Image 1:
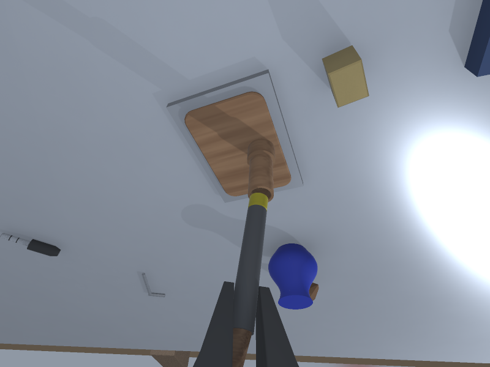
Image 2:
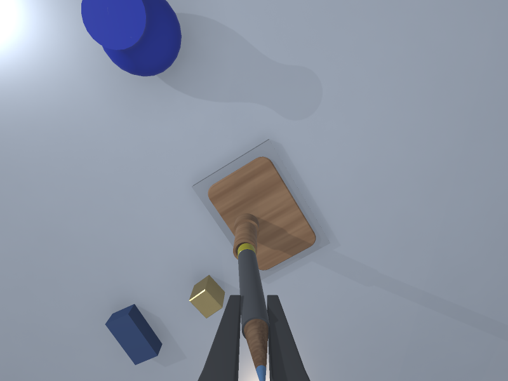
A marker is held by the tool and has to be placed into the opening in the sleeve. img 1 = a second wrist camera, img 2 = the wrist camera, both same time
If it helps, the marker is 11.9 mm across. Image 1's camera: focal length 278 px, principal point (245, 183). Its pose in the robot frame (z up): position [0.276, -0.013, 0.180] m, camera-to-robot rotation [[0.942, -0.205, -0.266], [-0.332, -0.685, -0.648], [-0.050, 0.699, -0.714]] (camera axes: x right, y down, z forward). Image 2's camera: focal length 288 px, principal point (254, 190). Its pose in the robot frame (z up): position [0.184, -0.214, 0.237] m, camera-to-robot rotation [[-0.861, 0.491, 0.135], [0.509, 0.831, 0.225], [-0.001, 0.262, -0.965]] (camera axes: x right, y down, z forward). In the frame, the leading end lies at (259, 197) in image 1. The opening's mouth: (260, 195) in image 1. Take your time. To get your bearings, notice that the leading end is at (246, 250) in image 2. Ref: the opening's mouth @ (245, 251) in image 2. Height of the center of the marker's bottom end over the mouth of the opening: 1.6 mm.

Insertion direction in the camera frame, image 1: [0.05, -0.70, 0.71]
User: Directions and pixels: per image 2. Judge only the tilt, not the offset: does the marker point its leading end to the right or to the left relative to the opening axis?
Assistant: Left
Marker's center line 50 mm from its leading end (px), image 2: (251, 290)
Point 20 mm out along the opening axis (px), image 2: (244, 265)
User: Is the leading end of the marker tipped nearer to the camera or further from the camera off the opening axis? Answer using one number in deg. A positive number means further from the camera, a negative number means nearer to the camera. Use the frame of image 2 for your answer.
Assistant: 4
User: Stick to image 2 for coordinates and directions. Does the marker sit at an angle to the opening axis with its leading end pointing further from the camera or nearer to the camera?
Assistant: Further
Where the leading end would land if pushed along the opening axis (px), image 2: (246, 249)
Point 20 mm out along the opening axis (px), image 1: (260, 219)
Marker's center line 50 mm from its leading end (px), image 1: (249, 270)
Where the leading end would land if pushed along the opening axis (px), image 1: (259, 195)
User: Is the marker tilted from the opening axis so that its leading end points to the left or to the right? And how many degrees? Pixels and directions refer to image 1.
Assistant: Right, 5°
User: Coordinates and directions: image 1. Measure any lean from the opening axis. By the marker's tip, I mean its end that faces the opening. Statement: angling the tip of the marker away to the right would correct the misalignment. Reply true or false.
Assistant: false
